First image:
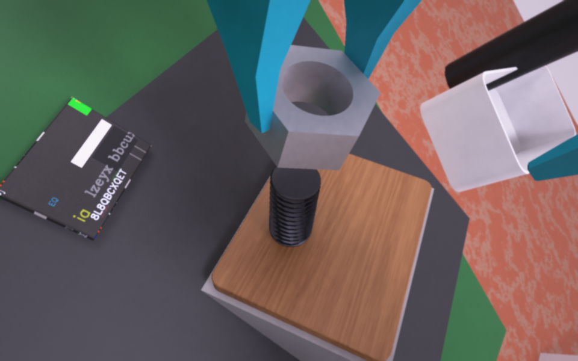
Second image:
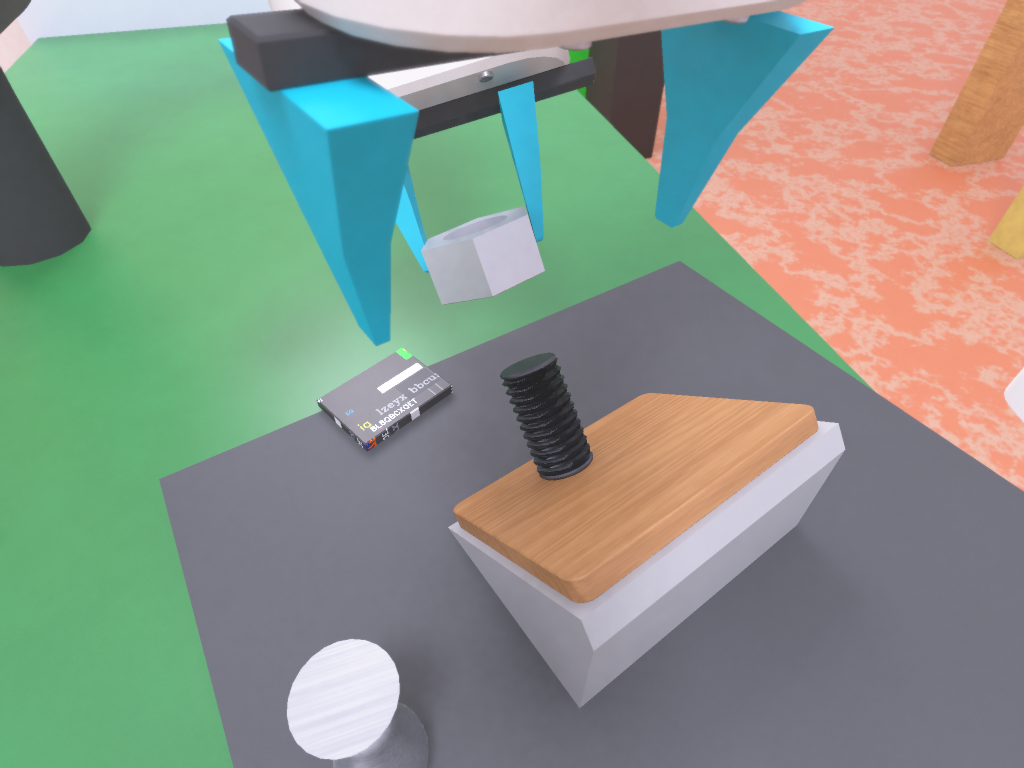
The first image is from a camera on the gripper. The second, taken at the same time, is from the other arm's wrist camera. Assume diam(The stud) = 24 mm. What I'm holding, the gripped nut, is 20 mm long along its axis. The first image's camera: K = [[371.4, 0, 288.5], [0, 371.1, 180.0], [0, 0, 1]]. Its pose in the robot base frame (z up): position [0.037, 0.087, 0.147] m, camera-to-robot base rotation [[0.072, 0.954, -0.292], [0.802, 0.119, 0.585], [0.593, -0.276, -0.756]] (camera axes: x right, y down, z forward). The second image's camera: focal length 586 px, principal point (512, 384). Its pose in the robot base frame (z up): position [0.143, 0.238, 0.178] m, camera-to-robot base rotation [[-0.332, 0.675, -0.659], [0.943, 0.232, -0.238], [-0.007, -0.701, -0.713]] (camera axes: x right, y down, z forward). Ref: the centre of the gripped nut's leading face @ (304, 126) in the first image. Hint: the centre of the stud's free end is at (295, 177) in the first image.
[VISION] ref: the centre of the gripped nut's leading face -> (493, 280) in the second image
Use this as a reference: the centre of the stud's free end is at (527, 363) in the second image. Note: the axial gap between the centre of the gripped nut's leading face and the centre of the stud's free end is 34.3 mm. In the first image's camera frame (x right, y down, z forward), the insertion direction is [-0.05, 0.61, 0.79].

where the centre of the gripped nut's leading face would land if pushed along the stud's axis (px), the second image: (525, 365)
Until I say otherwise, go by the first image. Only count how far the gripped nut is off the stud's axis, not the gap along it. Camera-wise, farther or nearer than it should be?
Nearer
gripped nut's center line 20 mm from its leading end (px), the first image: (317, 88)
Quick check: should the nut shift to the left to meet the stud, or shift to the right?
It should shift to the left.
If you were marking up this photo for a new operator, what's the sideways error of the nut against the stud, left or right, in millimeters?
Right, 1 mm
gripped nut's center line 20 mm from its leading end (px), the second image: (475, 228)
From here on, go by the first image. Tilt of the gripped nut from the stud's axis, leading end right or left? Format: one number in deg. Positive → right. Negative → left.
-8.6
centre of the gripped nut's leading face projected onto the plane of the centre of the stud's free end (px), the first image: (297, 181)
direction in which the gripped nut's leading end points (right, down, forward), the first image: [-0.19, 0.50, 0.84]
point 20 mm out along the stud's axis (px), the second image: (508, 315)
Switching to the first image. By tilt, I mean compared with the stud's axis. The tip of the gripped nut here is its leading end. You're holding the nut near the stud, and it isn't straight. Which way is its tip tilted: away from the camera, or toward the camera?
away
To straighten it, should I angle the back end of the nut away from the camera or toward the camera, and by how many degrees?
Away from the camera, 5.7 degrees
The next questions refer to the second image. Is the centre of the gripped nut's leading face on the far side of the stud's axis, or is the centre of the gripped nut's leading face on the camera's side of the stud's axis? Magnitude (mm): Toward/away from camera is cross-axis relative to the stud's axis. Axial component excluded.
camera's side, 2 mm
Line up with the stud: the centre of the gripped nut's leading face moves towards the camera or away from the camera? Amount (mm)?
away, 2 mm
